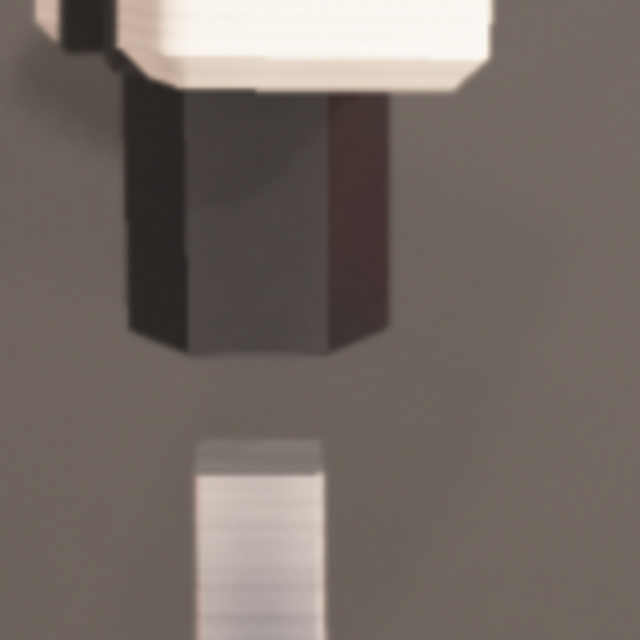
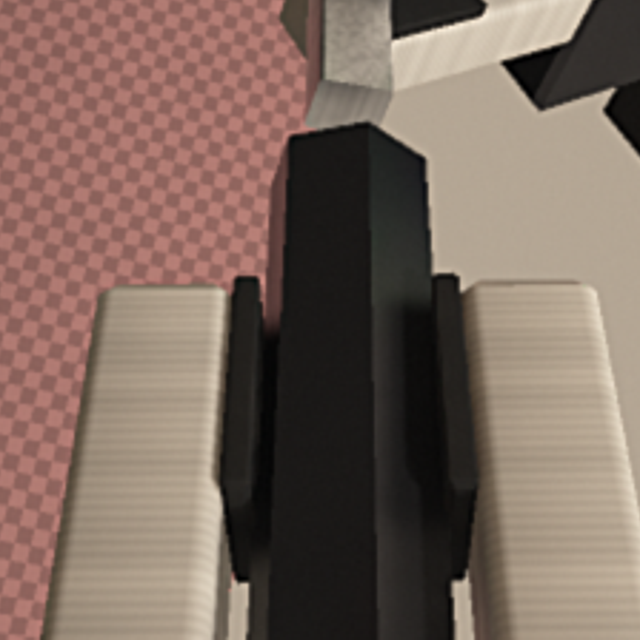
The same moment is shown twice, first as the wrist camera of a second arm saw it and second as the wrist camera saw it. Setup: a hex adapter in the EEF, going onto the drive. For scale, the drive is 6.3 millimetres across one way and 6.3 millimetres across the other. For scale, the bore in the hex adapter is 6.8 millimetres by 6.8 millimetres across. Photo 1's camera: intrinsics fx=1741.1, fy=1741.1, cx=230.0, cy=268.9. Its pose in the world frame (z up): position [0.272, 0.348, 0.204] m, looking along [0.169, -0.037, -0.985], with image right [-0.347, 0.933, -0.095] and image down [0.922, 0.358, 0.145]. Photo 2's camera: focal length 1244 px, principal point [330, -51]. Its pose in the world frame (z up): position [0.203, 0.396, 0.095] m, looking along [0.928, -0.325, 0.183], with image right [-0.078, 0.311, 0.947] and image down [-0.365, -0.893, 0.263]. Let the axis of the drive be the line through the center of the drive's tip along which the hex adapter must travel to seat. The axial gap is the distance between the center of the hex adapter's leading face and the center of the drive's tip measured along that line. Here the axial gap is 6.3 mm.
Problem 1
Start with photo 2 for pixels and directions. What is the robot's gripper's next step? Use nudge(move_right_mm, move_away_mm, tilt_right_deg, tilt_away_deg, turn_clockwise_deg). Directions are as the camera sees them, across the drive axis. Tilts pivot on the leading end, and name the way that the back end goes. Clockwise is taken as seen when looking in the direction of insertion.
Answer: nudge(0.1, 0.1, 0, 0, 0)
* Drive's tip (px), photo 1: [259, 457]
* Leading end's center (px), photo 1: [258, 333]
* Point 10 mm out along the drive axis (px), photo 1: [257, 260]
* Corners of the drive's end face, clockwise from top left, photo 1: [197, 440], [319, 439], [324, 474], [193, 476]
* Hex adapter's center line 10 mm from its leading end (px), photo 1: [256, 132]
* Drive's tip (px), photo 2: [348, 109]
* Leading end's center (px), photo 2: [347, 168]
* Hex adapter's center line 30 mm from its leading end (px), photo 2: [348, 548]
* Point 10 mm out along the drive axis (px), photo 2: [348, 205]
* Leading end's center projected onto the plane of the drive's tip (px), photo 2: [347, 108]
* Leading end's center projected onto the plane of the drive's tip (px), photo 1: [259, 456]
